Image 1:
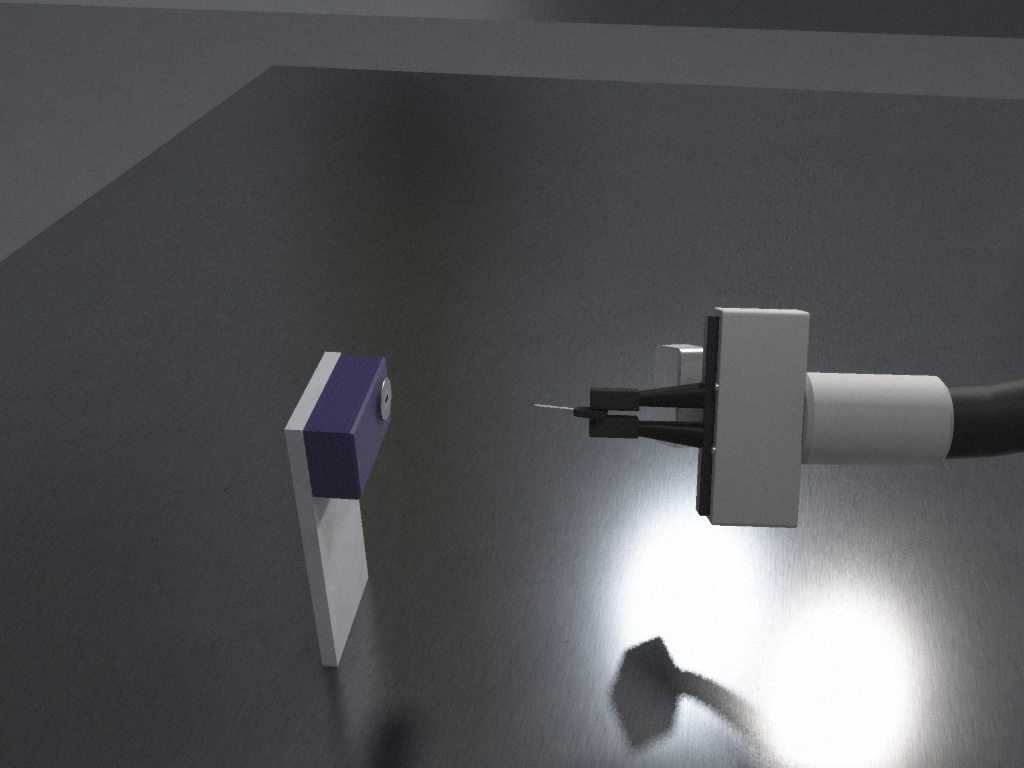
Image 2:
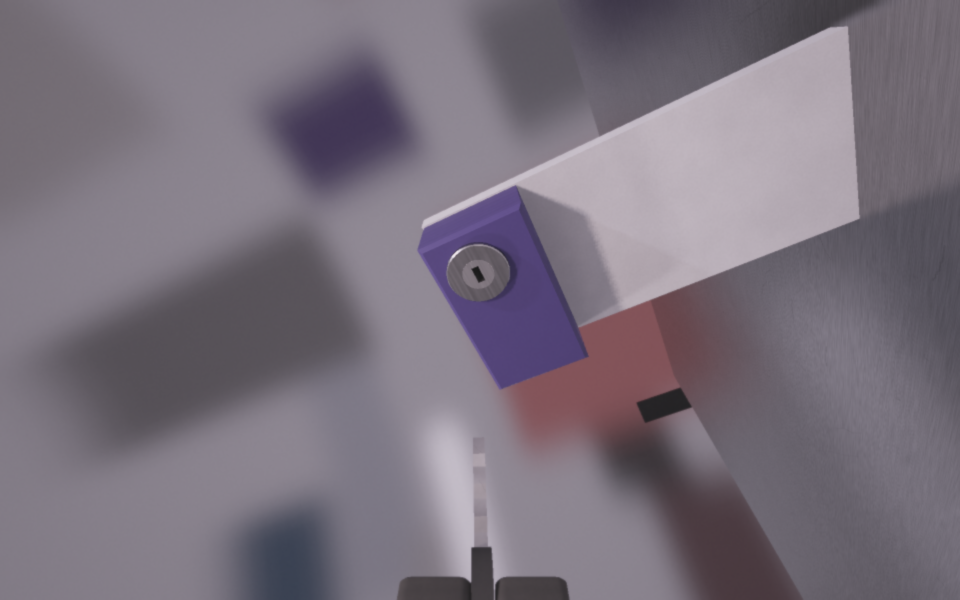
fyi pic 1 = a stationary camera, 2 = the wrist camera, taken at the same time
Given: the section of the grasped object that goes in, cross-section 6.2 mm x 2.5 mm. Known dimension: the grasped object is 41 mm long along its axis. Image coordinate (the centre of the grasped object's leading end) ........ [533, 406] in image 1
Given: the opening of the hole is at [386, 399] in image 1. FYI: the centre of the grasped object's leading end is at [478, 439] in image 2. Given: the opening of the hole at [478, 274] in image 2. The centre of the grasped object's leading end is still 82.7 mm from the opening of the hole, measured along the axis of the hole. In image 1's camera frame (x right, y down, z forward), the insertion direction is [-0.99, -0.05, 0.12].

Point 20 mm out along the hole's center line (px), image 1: [421, 401]
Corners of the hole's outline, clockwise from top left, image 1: [387, 393], [388, 398], [385, 404], [384, 400]
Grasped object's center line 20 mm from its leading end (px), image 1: [569, 410]
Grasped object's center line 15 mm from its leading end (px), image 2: [480, 508]
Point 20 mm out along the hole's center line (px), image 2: [478, 300]
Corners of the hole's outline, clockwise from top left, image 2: [471, 268], [478, 265], [485, 280], [478, 283]
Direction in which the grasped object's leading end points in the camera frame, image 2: [-0.03, -0.64, 0.77]
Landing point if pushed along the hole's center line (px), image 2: [478, 274]
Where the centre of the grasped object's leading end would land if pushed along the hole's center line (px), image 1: [386, 399]
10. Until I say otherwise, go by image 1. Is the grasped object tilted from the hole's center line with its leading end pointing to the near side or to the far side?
Far side
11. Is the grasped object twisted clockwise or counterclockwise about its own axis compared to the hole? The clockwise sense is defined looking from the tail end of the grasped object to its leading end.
Clockwise
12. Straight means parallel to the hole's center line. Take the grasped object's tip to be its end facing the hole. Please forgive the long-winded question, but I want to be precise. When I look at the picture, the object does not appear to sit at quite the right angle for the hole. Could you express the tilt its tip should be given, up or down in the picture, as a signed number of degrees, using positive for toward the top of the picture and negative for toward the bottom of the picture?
-2.6°
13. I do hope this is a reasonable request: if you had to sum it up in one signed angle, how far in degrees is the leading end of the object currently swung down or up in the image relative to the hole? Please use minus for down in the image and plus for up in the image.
+2.6°
